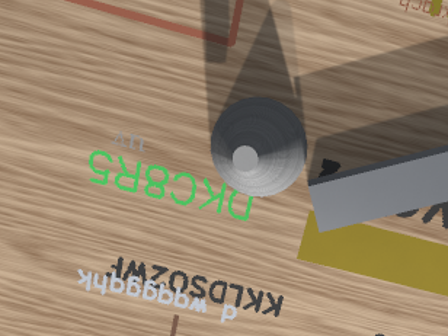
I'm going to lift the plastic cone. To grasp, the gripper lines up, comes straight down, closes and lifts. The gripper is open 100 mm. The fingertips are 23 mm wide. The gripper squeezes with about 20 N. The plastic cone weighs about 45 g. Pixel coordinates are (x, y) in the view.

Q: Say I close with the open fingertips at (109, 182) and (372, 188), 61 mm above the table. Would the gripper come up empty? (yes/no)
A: no
